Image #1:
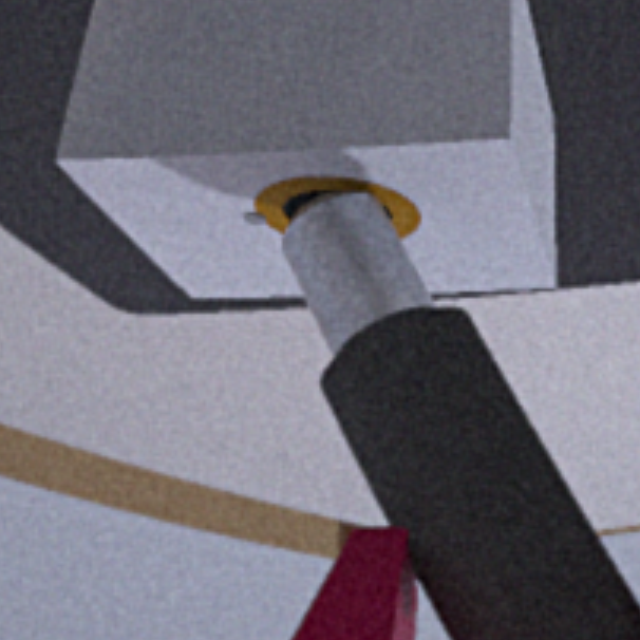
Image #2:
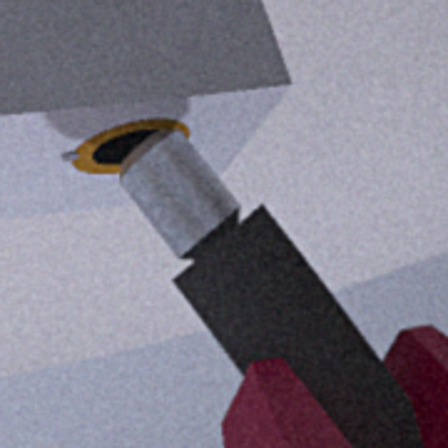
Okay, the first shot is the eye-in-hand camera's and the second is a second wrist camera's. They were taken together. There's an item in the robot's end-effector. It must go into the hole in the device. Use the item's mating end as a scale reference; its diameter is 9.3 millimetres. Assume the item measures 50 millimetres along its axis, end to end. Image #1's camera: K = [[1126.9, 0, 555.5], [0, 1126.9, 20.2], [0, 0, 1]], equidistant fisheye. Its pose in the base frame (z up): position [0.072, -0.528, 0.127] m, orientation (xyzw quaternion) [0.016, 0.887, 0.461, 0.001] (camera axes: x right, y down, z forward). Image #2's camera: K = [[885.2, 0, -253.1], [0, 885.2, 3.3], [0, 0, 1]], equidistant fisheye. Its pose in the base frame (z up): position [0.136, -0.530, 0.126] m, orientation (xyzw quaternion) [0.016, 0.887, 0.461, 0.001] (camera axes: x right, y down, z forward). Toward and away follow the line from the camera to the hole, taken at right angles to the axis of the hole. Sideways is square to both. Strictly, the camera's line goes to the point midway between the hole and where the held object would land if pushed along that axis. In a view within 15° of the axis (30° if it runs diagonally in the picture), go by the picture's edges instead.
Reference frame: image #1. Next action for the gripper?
Tilt the item's tail end 27° left and 8° farther from the camera, pivoting on its tip. Move the item 1.0 mm right and 3.3 mm farther from the camera. Then guide it straight in.
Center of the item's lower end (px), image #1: (325, 214)
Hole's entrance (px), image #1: (337, 213)
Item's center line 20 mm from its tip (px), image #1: (429, 417)
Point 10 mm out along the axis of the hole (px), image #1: (328, 320)
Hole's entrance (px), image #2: (130, 147)
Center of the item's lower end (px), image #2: (142, 147)
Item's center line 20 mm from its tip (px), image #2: (248, 283)
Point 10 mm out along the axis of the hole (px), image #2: (148, 226)
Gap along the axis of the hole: 1.7 mm
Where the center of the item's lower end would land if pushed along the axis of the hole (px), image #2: (139, 134)
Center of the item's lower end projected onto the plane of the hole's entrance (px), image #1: (327, 196)
